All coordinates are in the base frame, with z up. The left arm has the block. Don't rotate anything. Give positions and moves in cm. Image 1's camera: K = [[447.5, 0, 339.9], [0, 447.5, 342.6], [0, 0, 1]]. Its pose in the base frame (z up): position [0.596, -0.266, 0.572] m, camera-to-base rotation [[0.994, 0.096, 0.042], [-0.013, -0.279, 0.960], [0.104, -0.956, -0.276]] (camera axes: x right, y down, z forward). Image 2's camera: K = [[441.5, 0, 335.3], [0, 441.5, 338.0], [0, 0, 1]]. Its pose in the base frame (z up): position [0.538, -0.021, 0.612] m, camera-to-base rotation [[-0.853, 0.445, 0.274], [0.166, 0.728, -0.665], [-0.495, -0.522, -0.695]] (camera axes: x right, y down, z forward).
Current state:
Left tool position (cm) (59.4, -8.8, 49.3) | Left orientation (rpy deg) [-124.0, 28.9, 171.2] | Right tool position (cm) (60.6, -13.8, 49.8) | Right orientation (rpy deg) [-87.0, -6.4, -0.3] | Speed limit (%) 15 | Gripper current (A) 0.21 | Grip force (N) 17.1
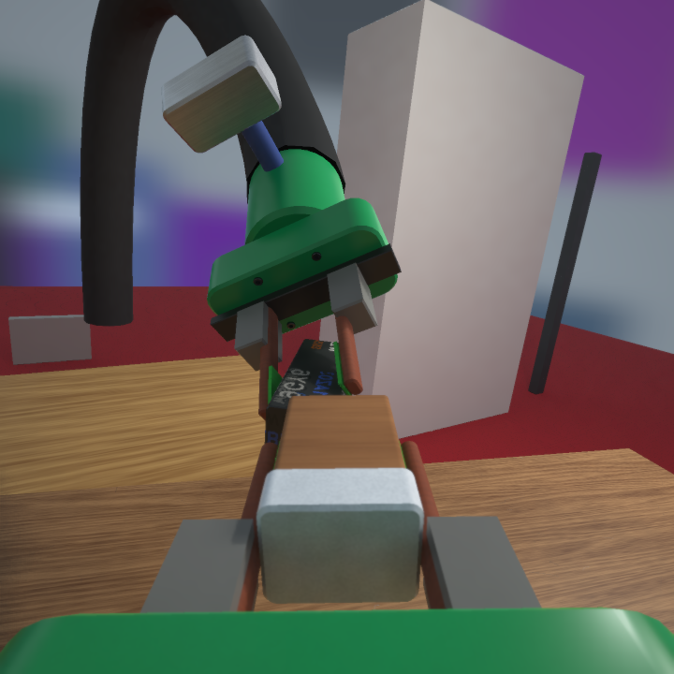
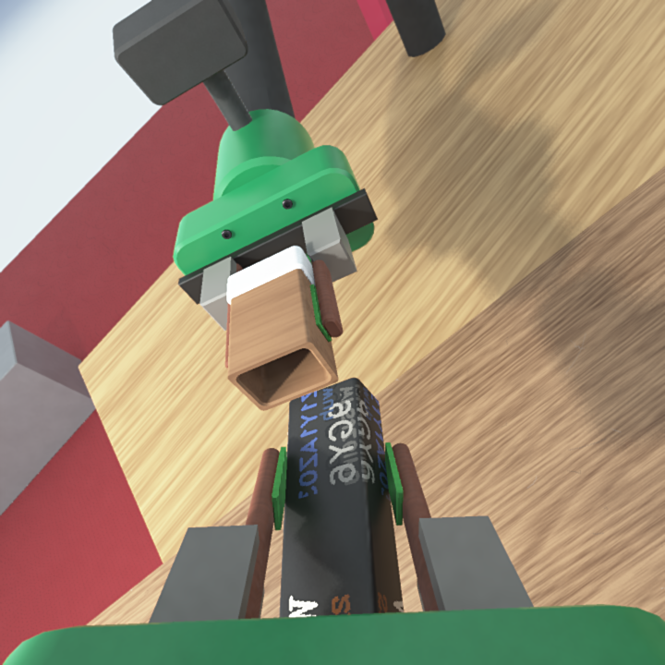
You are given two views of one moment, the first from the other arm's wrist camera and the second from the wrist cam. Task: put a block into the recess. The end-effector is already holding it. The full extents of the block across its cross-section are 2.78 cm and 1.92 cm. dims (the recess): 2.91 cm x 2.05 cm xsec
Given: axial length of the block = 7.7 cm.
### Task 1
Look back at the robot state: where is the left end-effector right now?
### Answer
(59.4, -8.8, 49.3)

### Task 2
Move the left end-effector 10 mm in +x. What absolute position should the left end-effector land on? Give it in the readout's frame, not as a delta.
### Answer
(60.4, -8.8, 49.3)
